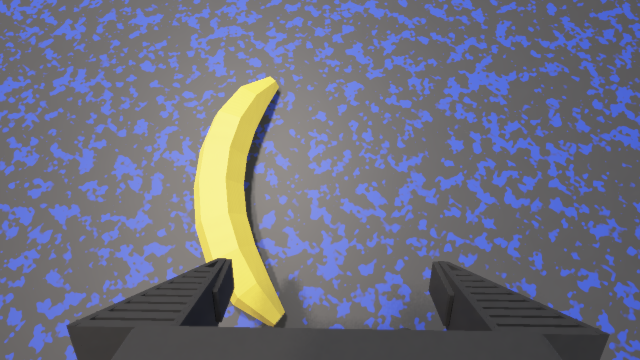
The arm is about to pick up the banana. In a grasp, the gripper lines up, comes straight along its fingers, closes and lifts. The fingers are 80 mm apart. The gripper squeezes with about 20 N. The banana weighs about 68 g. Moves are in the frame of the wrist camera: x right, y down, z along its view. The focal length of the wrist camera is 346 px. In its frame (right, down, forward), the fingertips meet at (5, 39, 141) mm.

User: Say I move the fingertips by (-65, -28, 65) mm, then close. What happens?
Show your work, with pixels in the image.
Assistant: Open fingertips: (151, 196) and (285, 197)
Their height above the table: 12 mm
Way in: clear.
The fingers overlap it by 24 mm from their tips.
Width at the pads: 31 mm
Once gripped, the pads press on it about 10° from head-on.
Weight: about 68 g
Center of mass: (232, 186)
The pads can hold that.
Answer: It's held firmly, and lifts cleanly.

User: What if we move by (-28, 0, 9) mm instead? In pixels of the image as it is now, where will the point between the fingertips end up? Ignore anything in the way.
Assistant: (266, 268)

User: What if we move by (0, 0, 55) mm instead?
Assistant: (328, 248)
